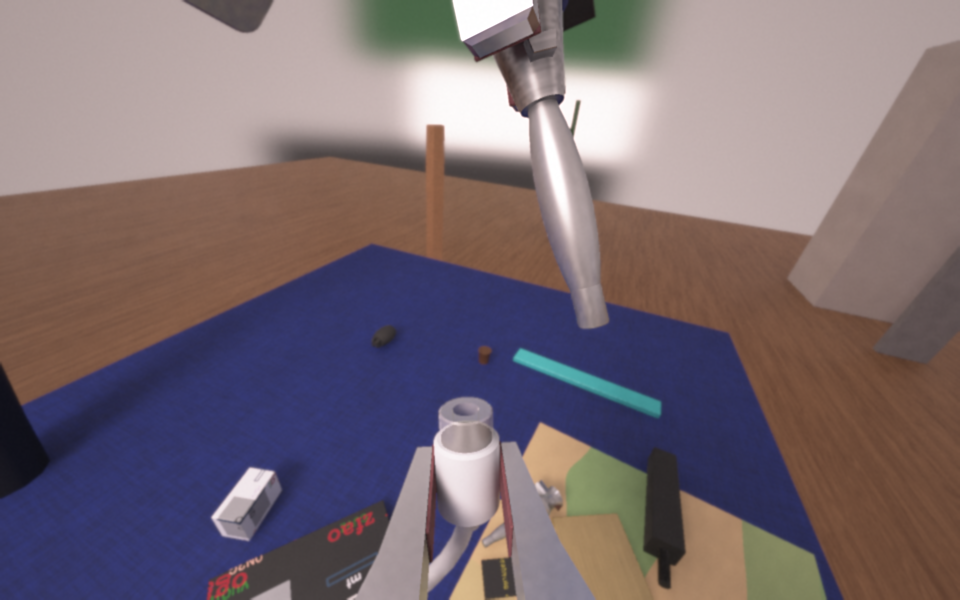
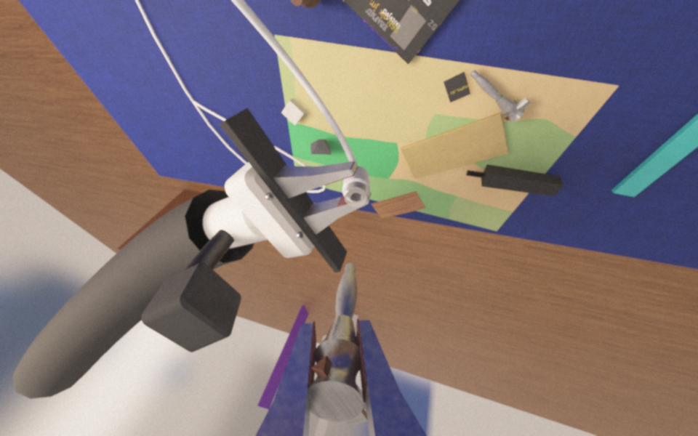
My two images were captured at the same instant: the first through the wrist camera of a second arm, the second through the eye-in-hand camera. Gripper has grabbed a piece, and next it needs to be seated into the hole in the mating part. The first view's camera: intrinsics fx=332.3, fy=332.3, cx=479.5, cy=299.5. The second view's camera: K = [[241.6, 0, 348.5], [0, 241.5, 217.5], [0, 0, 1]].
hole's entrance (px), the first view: (465, 409)
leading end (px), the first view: (593, 323)
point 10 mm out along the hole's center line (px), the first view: (464, 369)
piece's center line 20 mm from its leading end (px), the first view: (568, 217)
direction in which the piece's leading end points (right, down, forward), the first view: [0.26, 0.96, 0.11]
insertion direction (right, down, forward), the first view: [0.02, 0.98, 0.19]
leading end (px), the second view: (350, 267)
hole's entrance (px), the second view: (356, 197)
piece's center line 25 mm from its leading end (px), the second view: (346, 298)
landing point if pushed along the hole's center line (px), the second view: (351, 237)
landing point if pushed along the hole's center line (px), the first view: (588, 441)
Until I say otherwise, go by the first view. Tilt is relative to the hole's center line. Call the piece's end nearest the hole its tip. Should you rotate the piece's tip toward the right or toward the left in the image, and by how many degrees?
Toward the left, 14.4°
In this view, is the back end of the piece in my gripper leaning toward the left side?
Yes
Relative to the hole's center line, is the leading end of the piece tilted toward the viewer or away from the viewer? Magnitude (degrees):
toward, 2.3°
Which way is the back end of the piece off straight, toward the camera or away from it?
Away from the camera, by 2.3°.
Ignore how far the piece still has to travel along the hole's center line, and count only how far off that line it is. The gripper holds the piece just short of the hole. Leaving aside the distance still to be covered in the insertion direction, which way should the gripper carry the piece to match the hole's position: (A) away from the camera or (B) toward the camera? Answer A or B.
A
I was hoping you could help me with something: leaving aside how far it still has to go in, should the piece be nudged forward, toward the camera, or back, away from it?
back
